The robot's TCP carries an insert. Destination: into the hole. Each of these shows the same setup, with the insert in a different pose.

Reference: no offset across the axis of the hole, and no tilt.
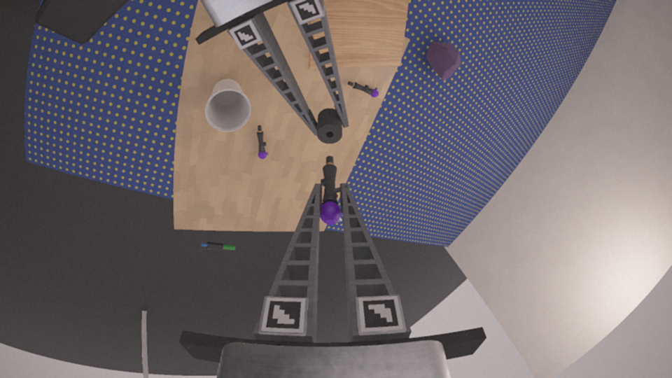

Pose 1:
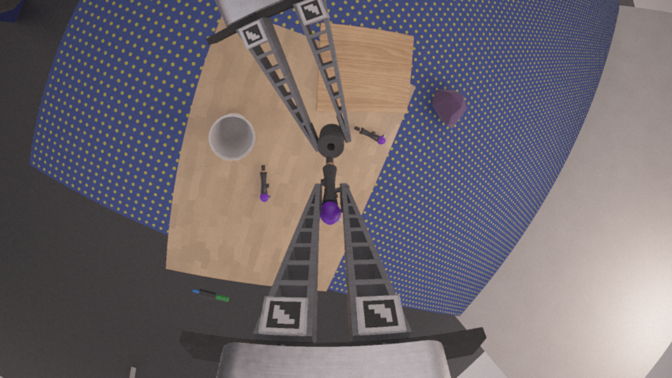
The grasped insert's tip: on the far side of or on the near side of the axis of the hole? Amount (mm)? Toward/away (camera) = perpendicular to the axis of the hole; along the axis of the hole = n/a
Far side, 4.0 mm
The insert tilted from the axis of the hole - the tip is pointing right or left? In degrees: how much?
Left, 4°
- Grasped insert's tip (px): (329, 158)
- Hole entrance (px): (330, 146)
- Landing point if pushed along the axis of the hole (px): (330, 151)

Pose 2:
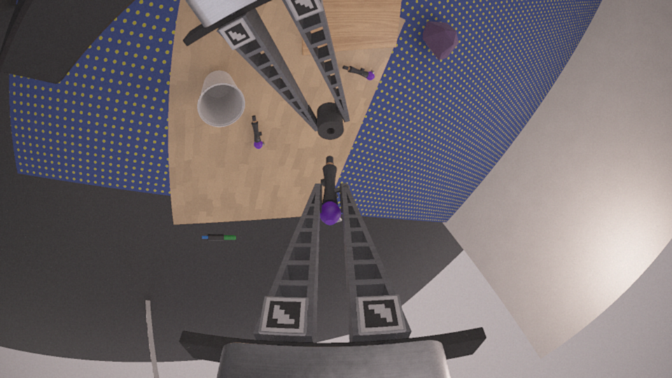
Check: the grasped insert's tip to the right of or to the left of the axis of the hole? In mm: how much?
Left, 2.3 mm
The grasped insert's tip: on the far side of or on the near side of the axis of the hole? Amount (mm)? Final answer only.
Far side, 5.3 mm
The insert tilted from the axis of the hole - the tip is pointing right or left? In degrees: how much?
Right, 3°
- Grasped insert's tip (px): (329, 158)
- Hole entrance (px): (330, 131)
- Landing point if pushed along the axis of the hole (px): (328, 136)
